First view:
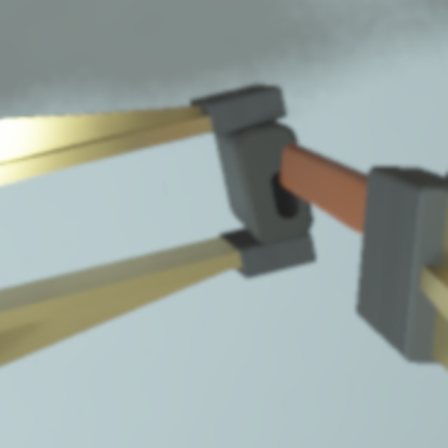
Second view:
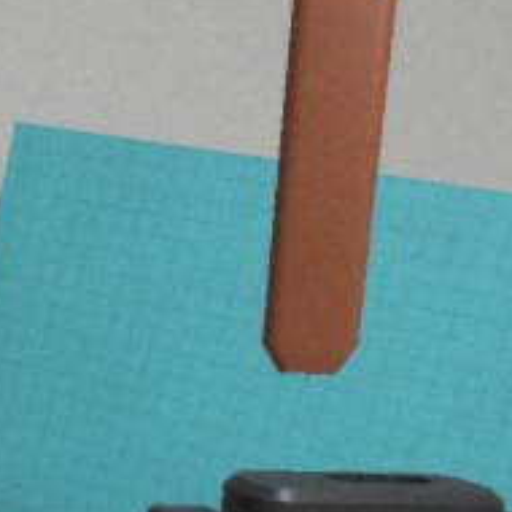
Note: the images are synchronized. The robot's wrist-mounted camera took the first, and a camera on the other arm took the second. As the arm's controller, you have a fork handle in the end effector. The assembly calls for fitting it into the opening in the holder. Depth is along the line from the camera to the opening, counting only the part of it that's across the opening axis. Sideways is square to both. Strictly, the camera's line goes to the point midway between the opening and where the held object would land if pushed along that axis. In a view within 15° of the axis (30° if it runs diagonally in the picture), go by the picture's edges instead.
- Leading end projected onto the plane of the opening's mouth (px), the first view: (274, 156)

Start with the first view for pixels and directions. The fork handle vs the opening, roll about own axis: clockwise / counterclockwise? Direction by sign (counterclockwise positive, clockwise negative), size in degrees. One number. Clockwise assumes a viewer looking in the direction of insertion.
-16

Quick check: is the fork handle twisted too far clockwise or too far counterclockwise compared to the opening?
clockwise
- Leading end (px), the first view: (287, 163)
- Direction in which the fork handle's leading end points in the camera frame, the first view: [0.02, -0.12, 0.99]
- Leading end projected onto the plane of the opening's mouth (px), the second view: (296, 477)
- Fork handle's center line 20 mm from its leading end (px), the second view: (321, 224)
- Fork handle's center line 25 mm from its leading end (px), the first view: (312, 177)
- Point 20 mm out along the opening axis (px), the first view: (303, 207)
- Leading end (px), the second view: (306, 373)
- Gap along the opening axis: 15 mm

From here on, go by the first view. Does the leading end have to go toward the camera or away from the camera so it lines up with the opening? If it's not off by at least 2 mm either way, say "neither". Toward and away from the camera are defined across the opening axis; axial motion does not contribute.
Away
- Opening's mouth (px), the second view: (377, 478)
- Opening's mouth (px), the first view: (285, 194)
